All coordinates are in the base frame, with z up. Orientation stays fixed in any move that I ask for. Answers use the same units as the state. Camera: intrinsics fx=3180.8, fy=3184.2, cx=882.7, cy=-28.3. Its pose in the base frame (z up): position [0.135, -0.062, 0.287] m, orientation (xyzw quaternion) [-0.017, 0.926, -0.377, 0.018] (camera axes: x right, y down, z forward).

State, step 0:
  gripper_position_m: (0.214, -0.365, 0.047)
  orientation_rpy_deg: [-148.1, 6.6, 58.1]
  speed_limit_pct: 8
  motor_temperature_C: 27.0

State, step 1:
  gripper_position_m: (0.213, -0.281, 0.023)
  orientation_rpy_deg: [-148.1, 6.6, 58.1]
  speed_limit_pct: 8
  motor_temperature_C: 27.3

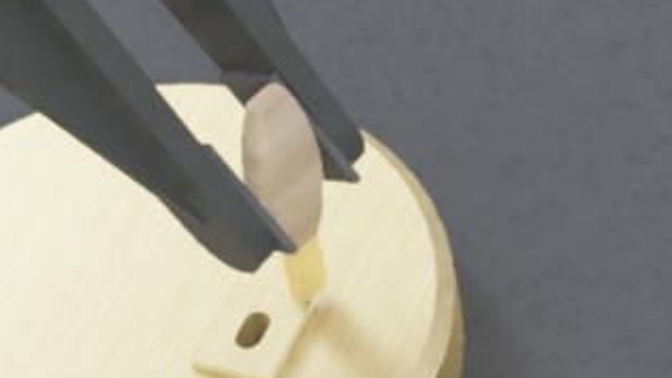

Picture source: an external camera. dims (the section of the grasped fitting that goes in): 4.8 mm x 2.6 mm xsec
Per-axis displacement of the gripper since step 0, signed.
(-0.001, 0.084, -0.024)
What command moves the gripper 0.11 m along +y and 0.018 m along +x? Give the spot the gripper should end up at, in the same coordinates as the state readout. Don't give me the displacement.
(0.231, -0.171, 0.023)
